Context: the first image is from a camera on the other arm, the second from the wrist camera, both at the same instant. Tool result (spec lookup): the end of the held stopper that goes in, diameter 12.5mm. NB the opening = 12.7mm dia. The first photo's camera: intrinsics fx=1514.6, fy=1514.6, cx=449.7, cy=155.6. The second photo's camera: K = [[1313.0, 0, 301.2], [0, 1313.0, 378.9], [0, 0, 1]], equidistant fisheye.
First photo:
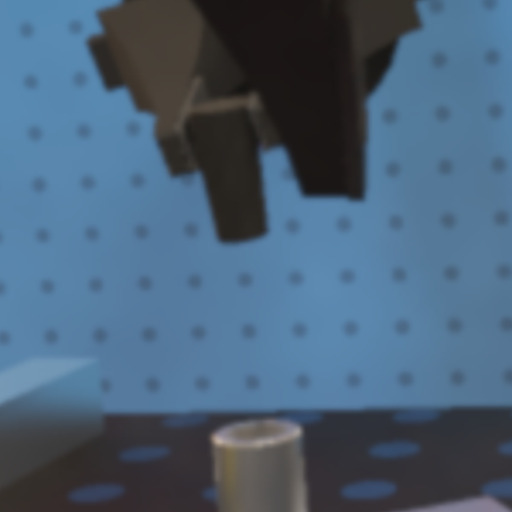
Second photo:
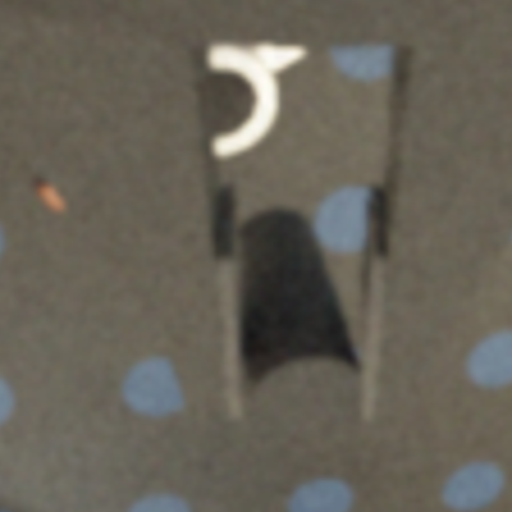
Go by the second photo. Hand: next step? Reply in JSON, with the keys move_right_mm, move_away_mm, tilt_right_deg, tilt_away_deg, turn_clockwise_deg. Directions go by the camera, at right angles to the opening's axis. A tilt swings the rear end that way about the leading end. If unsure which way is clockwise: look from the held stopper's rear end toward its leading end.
{"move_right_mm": 0.0, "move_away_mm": -0.1, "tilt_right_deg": 6, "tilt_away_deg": -7, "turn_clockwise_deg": 0}
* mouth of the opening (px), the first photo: (256, 431)
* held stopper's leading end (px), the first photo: (243, 235)
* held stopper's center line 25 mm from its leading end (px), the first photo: (222, 118)
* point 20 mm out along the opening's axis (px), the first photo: (250, 337)
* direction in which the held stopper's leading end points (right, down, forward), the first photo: [0.13, 0.96, 0.23]
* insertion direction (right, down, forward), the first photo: [0.06, 0.99, 0.08]
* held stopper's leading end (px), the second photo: (274, 240)
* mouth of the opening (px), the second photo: (219, 103)
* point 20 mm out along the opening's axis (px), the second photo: (243, 163)
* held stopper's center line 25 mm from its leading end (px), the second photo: (305, 381)
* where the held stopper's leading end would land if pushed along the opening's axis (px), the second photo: (219, 104)
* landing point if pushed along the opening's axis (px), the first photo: (256, 431)
